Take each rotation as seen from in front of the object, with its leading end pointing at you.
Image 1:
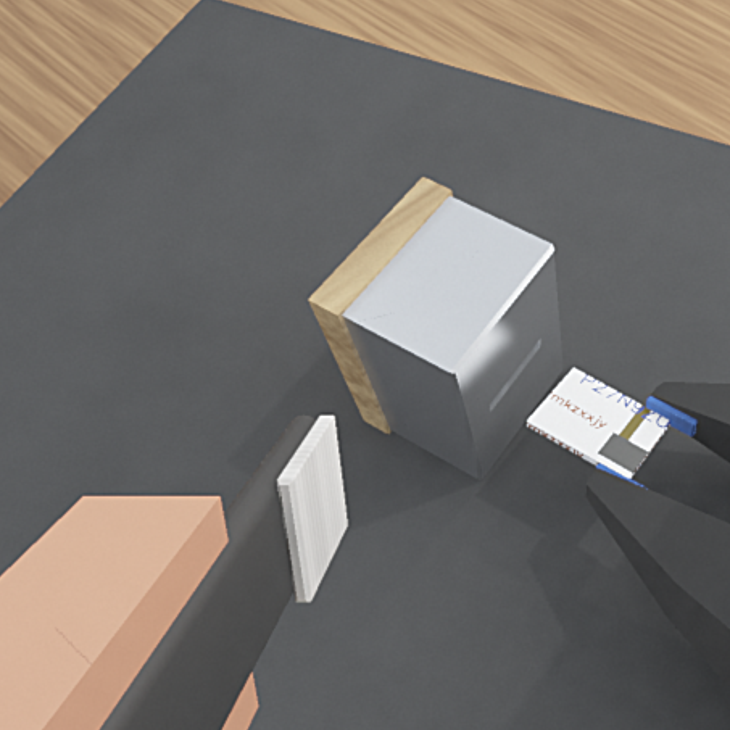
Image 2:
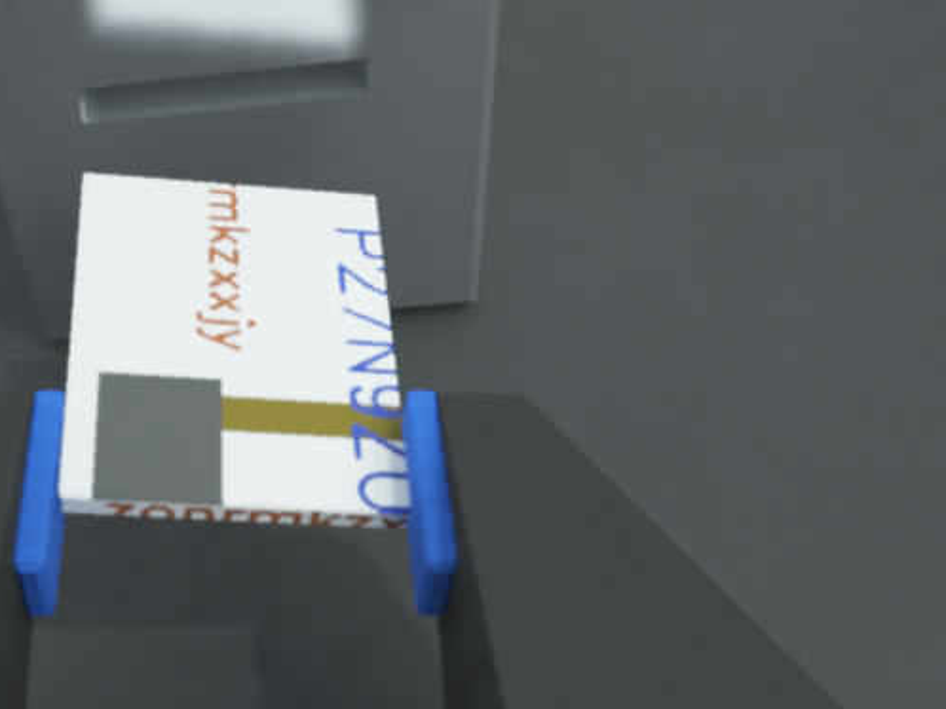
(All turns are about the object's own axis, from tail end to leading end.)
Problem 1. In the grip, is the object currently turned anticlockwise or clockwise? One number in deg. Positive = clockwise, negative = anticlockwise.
-7

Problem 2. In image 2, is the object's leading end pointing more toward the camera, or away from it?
Away
